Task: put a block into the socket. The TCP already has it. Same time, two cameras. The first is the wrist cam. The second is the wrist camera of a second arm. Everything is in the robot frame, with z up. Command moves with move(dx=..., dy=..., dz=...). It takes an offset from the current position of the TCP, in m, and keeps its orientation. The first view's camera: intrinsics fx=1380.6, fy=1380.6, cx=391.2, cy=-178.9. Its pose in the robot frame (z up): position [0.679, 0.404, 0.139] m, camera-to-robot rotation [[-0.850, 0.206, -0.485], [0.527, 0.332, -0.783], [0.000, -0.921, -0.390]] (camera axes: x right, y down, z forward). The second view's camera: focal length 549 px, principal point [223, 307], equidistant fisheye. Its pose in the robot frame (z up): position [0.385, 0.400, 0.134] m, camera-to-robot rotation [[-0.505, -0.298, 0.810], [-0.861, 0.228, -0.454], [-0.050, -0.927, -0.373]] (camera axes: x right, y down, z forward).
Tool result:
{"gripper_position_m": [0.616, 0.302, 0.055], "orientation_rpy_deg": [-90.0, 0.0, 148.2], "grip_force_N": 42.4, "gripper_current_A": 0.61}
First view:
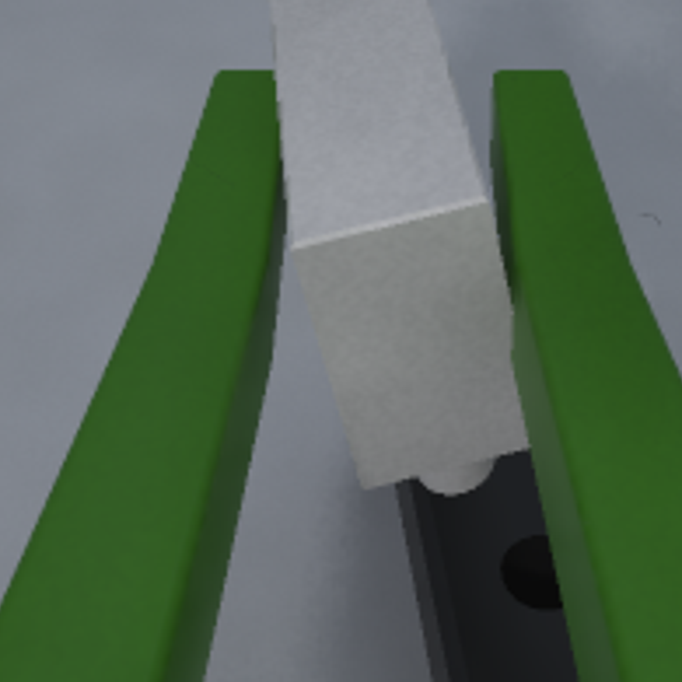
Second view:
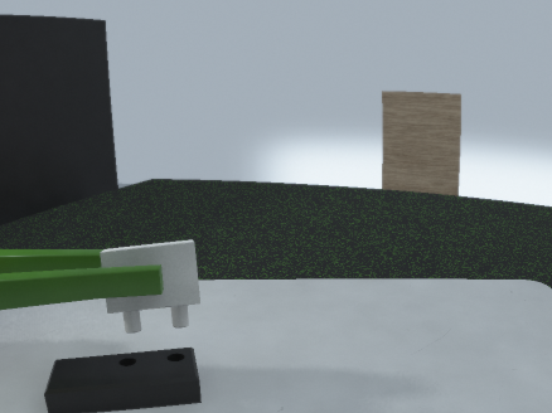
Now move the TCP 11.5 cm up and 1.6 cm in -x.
move(dx=-0.016, dy=0.000, dz=0.115)
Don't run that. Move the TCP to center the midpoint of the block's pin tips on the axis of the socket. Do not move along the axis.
move(dx=-0.006, dy=0.007, dz=0.000)
